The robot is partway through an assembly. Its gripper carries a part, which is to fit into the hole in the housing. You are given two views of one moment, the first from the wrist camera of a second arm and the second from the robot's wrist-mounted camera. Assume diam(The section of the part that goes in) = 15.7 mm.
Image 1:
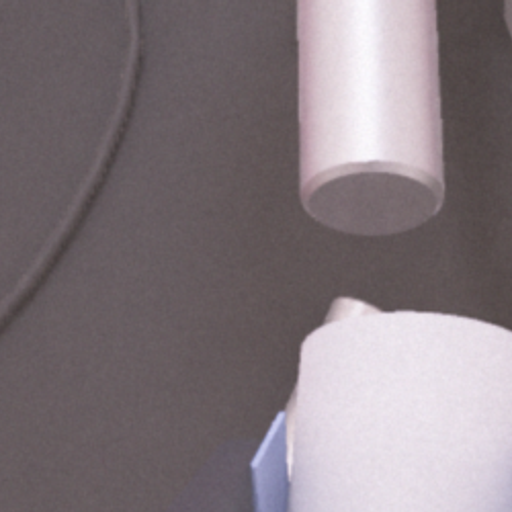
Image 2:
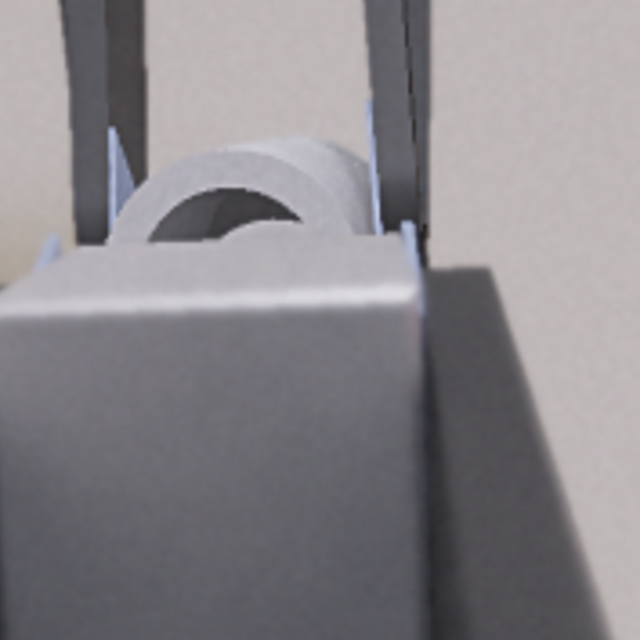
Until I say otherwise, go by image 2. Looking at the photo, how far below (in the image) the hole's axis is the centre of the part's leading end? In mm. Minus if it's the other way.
0.7
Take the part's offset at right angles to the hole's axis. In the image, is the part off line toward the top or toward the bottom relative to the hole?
Toward the bottom
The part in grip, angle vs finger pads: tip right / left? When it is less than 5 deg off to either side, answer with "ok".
ok
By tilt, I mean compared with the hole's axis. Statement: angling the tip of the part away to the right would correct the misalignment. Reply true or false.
true
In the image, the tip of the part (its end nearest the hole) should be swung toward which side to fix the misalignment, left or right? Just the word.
right
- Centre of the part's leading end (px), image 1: (373, 204)
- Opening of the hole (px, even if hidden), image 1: (423, 362)
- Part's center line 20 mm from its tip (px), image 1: (368, 46)
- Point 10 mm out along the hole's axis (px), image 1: (429, 273)
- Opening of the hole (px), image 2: (231, 281)
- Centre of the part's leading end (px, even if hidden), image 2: (277, 308)
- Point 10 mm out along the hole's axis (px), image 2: (215, 290)
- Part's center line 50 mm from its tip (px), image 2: (252, 381)
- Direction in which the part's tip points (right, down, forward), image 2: [-0.02, -0.12, 0.99]
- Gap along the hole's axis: 18.6 mm
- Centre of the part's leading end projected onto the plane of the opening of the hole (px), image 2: (302, 289)
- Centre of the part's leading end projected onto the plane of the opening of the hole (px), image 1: (360, 364)
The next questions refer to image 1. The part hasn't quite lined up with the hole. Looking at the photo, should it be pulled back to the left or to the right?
It should be pulled back to the right.
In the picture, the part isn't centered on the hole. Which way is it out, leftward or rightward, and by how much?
Leftward, 6.5 mm
